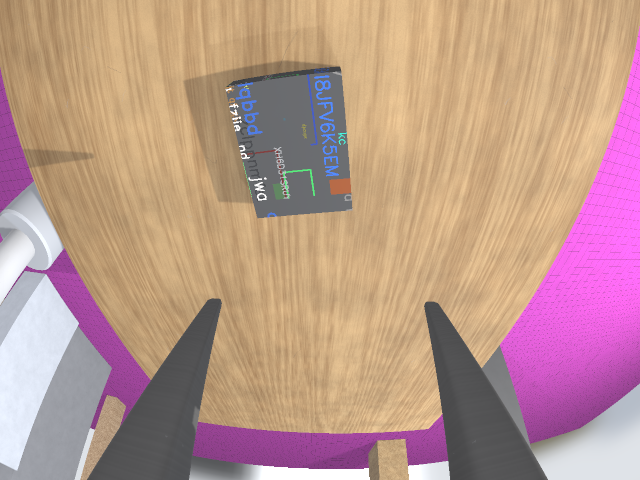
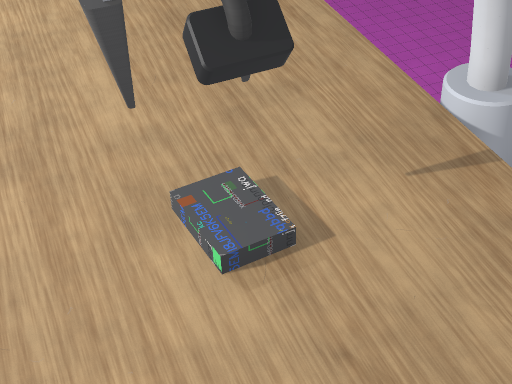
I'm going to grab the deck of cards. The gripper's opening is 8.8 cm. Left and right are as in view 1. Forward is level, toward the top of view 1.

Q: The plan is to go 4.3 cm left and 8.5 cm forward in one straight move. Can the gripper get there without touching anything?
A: Yes
